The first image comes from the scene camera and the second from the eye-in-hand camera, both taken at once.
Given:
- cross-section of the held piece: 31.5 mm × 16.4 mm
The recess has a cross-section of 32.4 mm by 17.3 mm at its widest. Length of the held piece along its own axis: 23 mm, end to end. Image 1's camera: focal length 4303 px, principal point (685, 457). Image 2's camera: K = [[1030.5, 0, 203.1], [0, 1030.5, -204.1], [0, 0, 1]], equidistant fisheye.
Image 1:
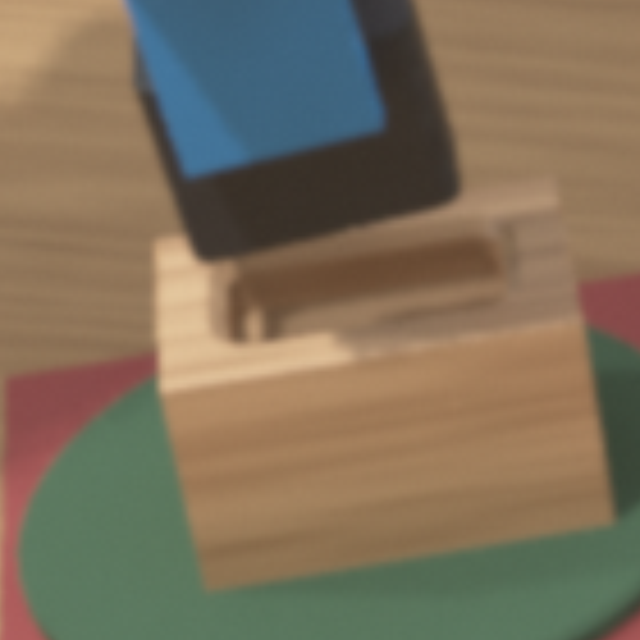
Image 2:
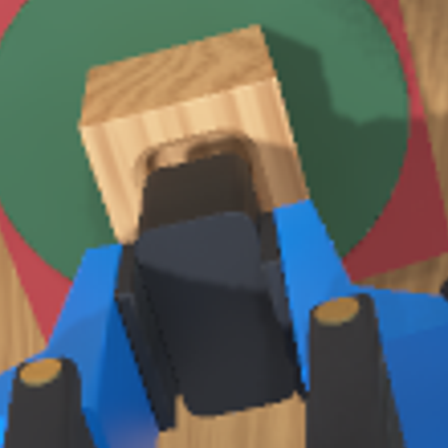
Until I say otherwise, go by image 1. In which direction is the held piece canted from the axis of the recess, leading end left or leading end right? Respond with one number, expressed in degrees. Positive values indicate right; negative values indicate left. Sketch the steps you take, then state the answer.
Leading end at (325, 198)
10 mm back along its center line: (302, 125)
If it were straight, that would be at (310, 122)
The difference has a component of 8.9 px left
At about 8.96 px/mm, that's 8.9 / 8.96 = 1.0 mm
Its rear end leans asin(1.0 / 10) = 6° that way, so its leading end points right
Final answer: 6

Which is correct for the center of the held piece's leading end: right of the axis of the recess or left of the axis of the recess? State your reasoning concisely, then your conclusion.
Leading end at (325, 198), recess at (363, 278)
Gap along the axis ≈ 11.1 mm
Pushed straight in, it lands at (341, 281)
Its miss has a component of 22.1 px left
Scale that way ≈ 8.74 px/mm
Offset = 22.1 / 8.74 = 2.5 mm
Final answer: Left
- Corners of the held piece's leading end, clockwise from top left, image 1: (190, 193), (455, 128), (464, 204), (192, 270)
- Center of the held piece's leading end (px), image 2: (216, 249)
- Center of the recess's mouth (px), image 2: (215, 229)
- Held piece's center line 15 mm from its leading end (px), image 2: (217, 292)
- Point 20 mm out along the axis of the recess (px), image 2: (223, 292)
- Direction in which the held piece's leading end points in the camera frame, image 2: [0.00, 0.00, 1.00]
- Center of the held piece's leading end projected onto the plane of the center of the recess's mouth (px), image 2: (212, 216)

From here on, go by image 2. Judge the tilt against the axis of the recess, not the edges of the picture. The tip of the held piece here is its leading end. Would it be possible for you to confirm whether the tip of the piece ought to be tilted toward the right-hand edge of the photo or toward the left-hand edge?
It ought to be tilted toward the left-hand edge.
